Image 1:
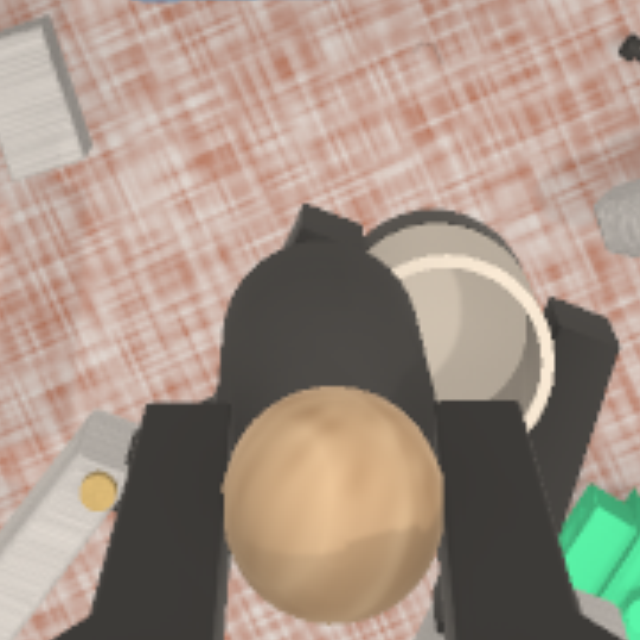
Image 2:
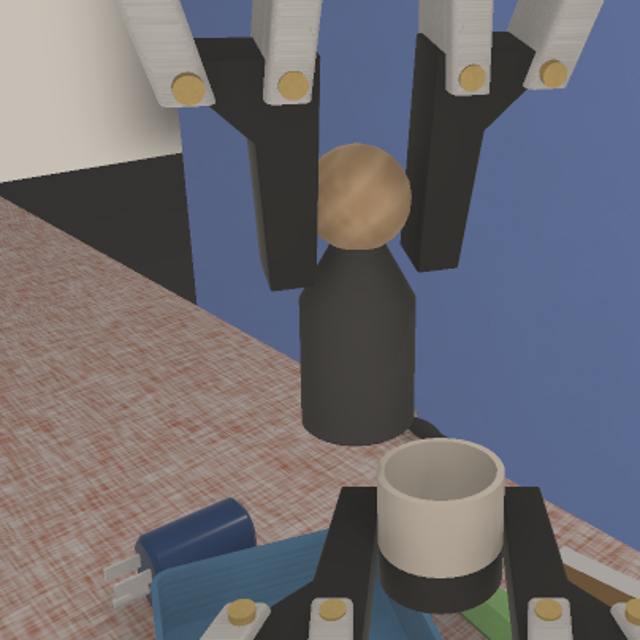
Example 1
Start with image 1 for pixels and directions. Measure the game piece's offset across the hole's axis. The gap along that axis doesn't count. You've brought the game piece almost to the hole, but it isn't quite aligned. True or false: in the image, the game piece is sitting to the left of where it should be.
True
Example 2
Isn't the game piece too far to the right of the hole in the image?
No
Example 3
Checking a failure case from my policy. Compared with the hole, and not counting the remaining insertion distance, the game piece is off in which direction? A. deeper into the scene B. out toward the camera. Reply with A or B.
B
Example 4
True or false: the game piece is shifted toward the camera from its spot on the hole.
True
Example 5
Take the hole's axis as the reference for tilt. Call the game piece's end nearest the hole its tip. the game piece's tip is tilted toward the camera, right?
yes
